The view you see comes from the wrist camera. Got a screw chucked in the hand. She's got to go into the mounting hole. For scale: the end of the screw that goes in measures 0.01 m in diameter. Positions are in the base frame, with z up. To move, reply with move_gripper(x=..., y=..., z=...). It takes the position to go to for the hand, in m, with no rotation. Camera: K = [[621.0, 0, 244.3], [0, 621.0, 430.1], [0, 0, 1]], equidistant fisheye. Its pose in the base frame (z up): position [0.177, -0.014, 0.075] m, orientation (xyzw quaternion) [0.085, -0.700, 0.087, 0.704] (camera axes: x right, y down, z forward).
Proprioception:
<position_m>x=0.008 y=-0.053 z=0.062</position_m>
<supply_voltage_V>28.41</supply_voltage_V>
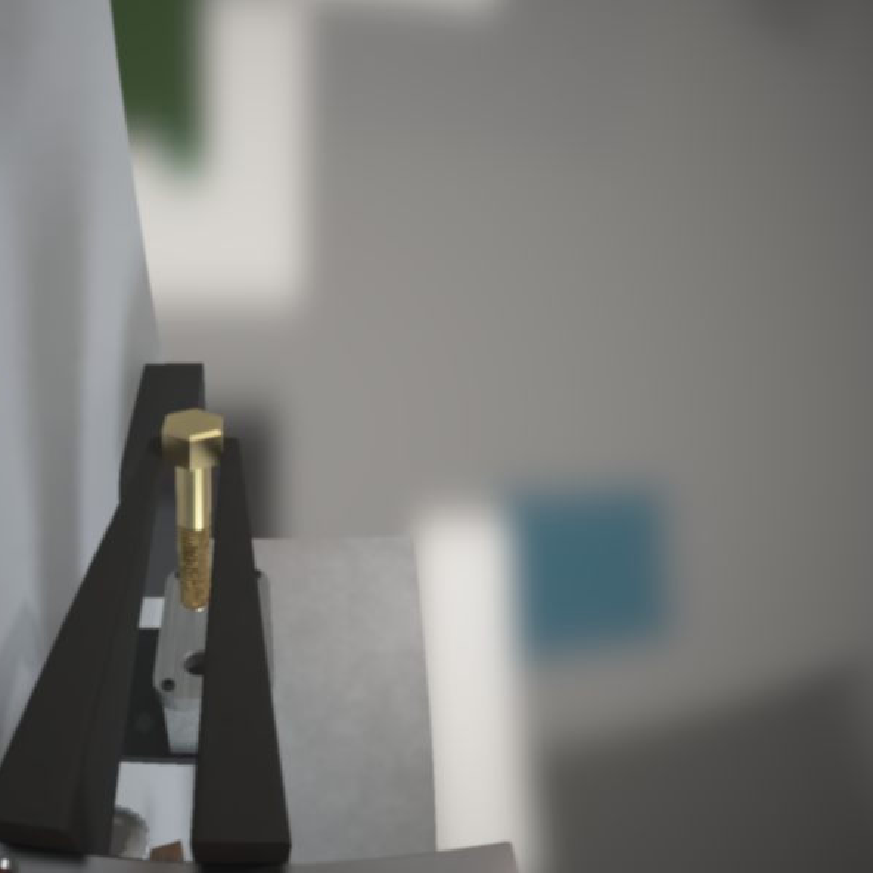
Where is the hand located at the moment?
x=0.008 y=-0.053 z=0.062
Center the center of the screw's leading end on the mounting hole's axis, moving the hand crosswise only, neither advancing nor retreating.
move_gripper(x=0.008, y=-0.053, z=0.062)
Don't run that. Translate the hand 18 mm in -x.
move_gripper(x=-0.010, y=-0.053, z=0.062)
